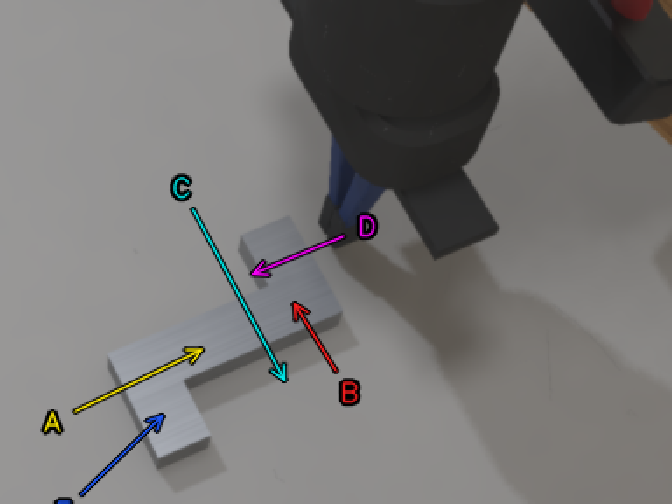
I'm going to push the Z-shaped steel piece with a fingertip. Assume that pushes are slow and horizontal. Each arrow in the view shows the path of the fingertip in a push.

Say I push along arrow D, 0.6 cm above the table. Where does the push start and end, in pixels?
From (343, 236) to (253, 274)

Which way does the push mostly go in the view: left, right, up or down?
left

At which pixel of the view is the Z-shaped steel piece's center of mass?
(225, 339)

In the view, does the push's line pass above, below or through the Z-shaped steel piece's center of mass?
Above it

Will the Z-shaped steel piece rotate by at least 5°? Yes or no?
Yes
